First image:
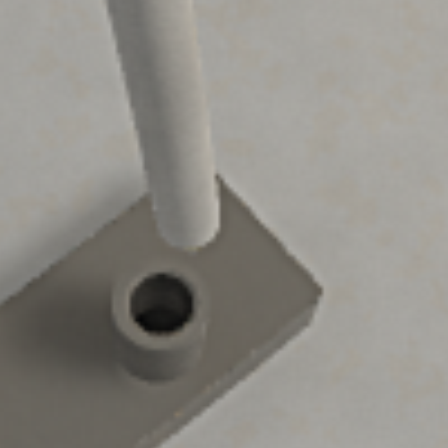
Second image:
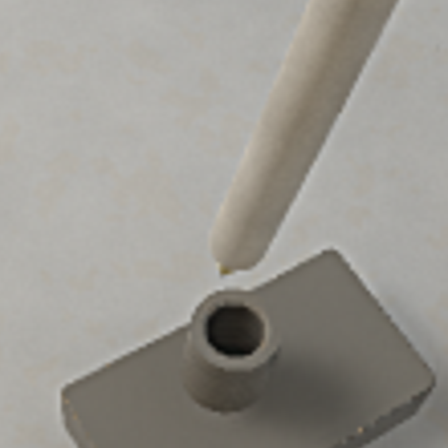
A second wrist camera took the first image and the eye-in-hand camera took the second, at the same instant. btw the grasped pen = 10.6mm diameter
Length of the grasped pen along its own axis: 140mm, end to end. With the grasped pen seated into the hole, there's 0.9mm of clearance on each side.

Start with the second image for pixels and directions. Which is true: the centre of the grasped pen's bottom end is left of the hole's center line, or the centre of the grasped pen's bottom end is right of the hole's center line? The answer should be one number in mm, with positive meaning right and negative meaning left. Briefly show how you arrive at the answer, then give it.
Leading end at [222, 274], hole at [235, 328]
Gap along the axis ≈ 26.0 mm
Pushed straight in, it lands at [210, 330]
Its miss has a component of 24.8 px left
Scale that way ≈ 4.91 px/mm
Offset = 24.8 / 4.91 = 5.1 mm
Final answer: -5.1

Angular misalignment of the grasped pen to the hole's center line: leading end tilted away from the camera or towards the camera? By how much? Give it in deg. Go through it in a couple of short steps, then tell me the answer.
Leading end at [222, 274]
50 mm back along its center line: [285, 144]
If it were straight, that would be at [254, 129]
The difference has a component of 6.5 px towards the camera
At about 5.3 px/mm, that's 6.5 / 5.3 = 1.2 mm
Its top leans asin(1.2 / 50) = 1° that way, so its leading end points away from the camera
Final answer: 1° away

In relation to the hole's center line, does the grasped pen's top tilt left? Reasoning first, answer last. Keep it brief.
Leading end at [222, 274]
50 mm back along its center line: [285, 144]
If it were straight, that would be at [254, 129]
The difference has a component of 33.2 px right
At about 6.48 px/mm, that's 33.2 / 6.48 = 5.1 mm
Its top leans asin(5.1 / 50) = 6° that way, so its leading end points left
Final answer: no

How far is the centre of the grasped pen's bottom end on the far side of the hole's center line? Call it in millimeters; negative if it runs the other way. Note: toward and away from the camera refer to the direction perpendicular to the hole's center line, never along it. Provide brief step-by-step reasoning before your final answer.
The second image: leading end at [222, 274], hole at [235, 328]
The first image: leading end at [193, 249], hole at [161, 302]
Let g be the gap along the axis, d the offset away from the second image's camera, and s the offset to the right in the second image
s ≈ -5.0 mm
In the second image it looks 9.5 mm out along the axis: 0.43 g + 0.9 d + 0.02 s = 9.5
In the first image it looks 9.4 mm out along the axis: 0.31 g - 0.95 d + 0.05 s = 9.4
Solving: g = 25.9 mm, d = -1.7 mm
Final answer: -1.7
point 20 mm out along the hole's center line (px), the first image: [163, 268]
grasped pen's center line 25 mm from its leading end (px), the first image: [183, 191]
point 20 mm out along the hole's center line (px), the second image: [247, 286]
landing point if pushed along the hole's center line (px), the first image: [188, 296]
